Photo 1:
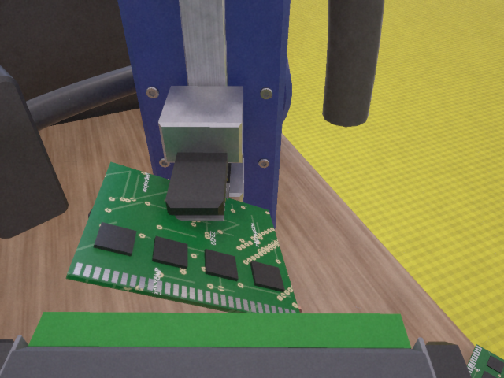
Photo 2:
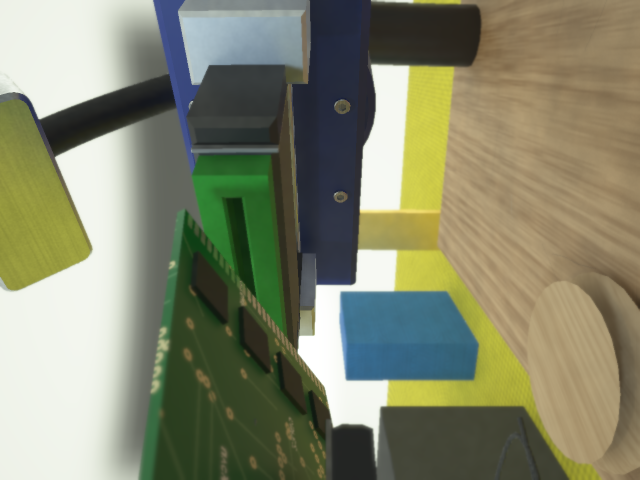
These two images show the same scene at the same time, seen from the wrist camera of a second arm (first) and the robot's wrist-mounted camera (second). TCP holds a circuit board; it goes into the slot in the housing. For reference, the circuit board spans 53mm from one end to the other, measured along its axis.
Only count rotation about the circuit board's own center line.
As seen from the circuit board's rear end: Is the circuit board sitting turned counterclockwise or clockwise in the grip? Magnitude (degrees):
25 degrees counterclockwise
